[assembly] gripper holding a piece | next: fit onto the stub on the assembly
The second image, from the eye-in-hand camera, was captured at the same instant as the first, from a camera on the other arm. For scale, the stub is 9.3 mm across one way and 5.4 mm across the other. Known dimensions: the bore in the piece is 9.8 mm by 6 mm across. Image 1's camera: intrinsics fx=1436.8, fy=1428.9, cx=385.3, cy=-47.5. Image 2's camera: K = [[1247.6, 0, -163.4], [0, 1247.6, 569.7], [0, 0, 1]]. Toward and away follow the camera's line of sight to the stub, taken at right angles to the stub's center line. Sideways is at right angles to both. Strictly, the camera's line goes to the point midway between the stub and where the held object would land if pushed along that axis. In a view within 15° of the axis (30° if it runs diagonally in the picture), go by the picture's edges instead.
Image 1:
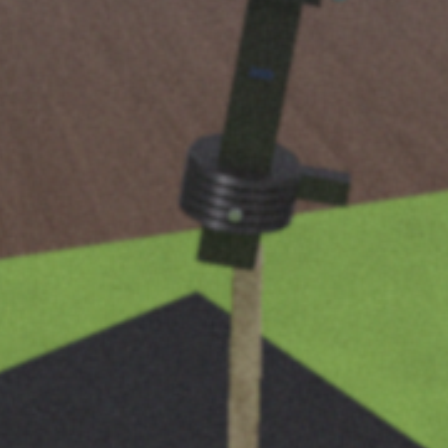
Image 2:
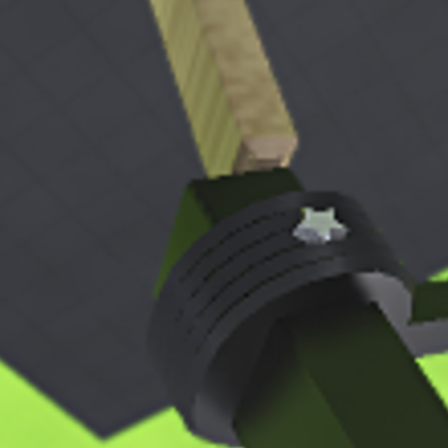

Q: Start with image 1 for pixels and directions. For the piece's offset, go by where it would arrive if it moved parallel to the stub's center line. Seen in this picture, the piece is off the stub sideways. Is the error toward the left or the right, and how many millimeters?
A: Toward the left, 3.7 mm

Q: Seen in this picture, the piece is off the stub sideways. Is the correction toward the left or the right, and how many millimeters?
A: Toward the right, 3.7 mm

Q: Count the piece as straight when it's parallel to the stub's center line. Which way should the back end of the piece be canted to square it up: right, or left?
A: It should be canted left.

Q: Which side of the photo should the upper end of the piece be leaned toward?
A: The left.

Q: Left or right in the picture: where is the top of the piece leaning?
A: Right

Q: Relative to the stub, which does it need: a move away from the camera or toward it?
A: away

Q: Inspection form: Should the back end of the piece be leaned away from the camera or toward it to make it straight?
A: The back end should be leaned 4° toward the camera.

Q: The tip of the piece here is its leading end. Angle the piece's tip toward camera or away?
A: away
